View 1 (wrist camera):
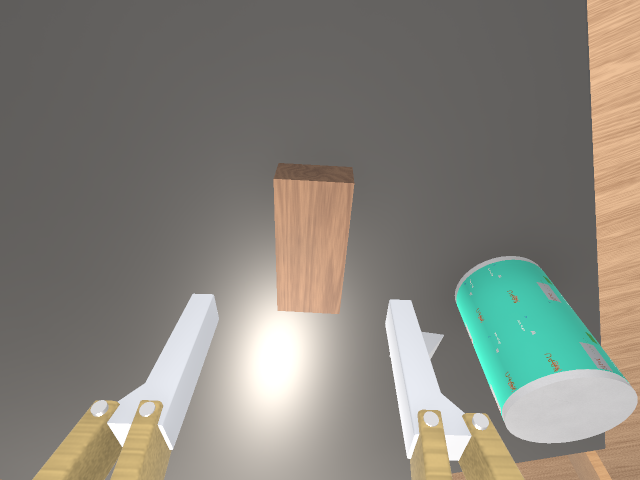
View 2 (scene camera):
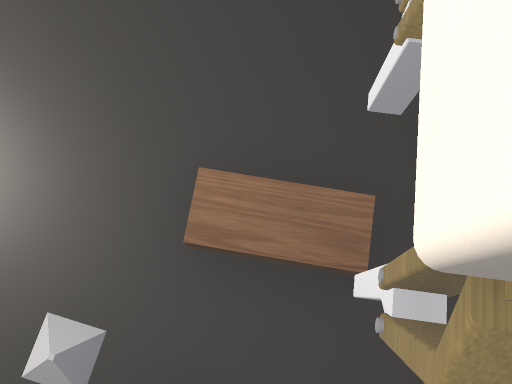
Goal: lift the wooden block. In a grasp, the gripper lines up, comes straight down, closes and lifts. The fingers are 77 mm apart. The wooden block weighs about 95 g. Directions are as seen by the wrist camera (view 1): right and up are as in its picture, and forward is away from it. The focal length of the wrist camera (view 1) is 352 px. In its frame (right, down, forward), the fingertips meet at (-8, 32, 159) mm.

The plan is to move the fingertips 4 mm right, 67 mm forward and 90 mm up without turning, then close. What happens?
The fingers miss it, and close on air.
